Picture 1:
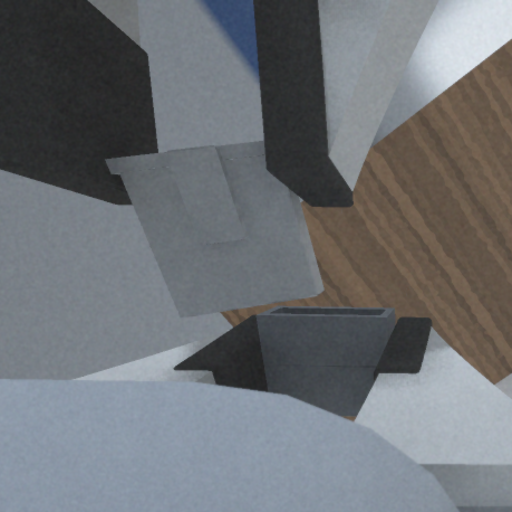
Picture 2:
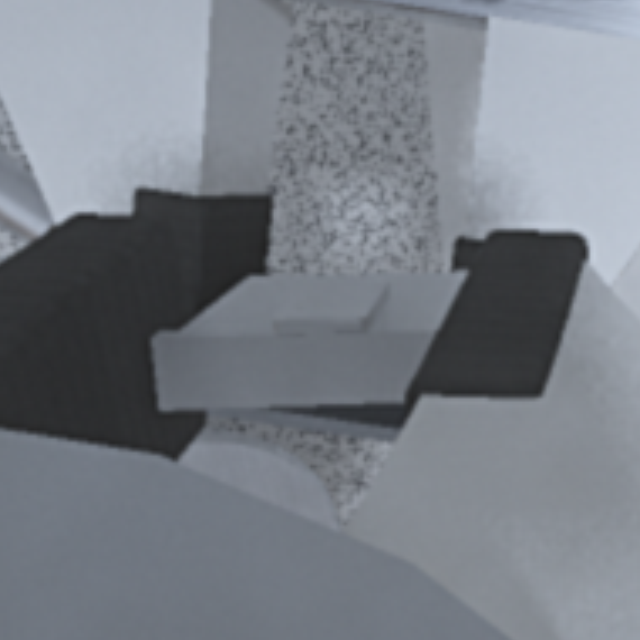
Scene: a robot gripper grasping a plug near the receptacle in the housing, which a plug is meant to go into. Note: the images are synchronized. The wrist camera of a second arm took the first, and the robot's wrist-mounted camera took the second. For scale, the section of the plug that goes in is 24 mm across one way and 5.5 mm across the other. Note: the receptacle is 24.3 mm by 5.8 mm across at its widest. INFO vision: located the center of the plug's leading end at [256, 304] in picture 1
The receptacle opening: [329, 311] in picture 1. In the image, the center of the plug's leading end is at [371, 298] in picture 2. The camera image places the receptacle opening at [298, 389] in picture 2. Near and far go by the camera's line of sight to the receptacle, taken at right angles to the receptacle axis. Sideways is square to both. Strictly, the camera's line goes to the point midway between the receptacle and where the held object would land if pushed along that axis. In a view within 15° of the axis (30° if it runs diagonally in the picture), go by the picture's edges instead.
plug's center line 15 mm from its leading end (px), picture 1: [227, 220]
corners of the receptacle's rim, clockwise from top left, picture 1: [268, 313], [281, 307], [386, 309], [380, 315]
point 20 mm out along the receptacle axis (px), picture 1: [320, 217]
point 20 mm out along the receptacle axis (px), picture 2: [215, 458]
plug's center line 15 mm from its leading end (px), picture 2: [345, 335]
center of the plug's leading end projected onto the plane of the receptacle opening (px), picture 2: [383, 289]
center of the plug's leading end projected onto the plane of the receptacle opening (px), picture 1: [259, 326]

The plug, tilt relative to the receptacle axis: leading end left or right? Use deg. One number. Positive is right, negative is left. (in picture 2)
-9.2

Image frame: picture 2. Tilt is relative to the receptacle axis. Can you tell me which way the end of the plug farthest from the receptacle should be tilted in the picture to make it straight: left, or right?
Left

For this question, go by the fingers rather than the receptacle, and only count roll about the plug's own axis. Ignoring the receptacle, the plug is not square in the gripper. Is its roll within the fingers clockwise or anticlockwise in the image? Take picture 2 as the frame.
Anticlockwise

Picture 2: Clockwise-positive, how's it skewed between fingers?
-1.6°

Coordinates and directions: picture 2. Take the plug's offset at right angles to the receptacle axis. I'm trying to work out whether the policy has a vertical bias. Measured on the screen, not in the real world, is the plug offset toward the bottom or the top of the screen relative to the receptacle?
Top

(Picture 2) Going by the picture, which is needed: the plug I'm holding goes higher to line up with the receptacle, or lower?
lower

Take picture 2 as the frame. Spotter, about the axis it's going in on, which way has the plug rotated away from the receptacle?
Counterclockwise

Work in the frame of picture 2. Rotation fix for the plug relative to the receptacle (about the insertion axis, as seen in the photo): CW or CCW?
CW

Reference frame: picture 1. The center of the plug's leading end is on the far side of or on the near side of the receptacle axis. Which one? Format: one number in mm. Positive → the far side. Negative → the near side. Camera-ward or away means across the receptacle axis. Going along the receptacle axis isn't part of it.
-8.0
